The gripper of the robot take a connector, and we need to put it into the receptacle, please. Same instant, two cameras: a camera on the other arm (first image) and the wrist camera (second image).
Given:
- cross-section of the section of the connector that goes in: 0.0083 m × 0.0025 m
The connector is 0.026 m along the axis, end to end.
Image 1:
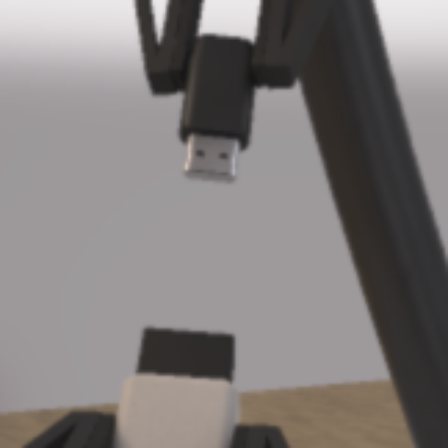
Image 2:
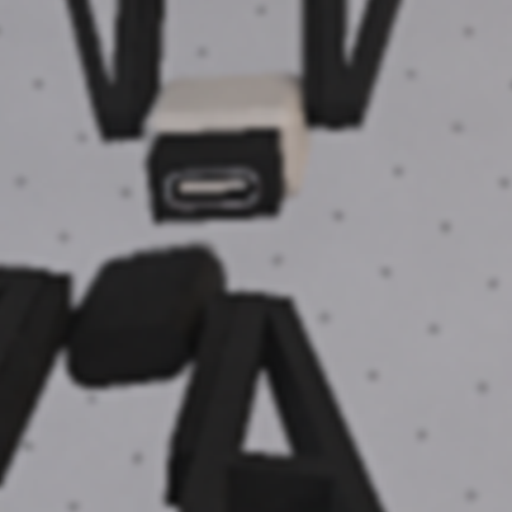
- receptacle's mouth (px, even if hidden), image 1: [190, 343]
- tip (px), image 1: [209, 177]
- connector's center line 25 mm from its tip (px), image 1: [225, 51]
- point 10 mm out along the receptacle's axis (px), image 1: [198, 287]
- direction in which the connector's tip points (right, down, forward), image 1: [-0.08, 0.89, -0.44]
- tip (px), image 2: [173, 257]
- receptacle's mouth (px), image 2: [212, 188]
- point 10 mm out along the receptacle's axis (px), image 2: [200, 224]
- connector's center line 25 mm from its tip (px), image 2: [128, 350]
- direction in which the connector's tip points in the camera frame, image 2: [0.03, -0.28, 0.96]
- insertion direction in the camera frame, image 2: [0.03, -0.37, 0.93]
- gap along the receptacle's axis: 0.028 m
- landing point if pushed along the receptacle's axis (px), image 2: [210, 153]
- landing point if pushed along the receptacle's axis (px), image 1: [187, 328]

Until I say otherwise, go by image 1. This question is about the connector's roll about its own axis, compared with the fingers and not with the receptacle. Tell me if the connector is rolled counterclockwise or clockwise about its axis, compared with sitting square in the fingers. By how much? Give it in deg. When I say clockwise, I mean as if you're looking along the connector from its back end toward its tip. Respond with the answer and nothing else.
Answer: counterclockwise, 14°

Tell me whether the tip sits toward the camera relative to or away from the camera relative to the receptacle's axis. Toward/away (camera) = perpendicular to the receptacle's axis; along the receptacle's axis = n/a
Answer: toward

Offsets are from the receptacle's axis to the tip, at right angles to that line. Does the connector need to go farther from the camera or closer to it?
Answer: Farther from the camera, by 4 mm.

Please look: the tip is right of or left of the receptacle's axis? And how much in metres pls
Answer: left, 0.001 m

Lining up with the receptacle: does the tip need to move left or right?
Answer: right

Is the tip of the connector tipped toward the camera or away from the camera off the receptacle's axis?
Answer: away

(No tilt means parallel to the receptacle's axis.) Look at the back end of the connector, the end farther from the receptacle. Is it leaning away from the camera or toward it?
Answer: Toward it

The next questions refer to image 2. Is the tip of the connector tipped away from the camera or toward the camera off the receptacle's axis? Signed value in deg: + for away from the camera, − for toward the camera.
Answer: 5

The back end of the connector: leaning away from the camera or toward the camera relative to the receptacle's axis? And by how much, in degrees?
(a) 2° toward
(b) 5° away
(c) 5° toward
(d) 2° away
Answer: c

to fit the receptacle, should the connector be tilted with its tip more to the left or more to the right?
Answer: left
